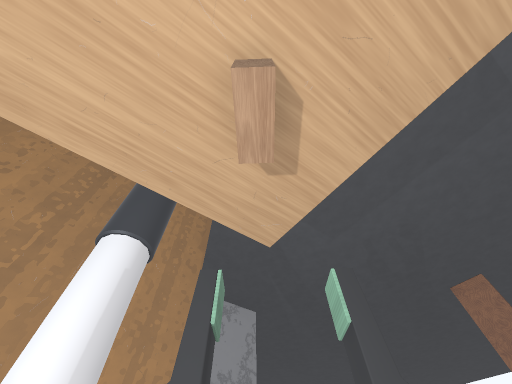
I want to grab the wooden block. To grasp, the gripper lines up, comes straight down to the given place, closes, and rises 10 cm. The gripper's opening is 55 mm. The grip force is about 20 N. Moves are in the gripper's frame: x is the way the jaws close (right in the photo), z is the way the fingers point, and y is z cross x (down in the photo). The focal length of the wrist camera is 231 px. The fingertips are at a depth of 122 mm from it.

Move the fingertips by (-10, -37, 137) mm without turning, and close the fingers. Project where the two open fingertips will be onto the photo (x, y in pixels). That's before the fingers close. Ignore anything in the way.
(225, 122) and (285, 121)

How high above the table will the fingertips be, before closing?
57 mm

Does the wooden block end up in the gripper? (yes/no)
no

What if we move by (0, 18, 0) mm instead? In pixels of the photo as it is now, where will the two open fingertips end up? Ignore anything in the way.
(226, 297) and (322, 296)

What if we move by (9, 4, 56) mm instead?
(243, 215) and (318, 214)
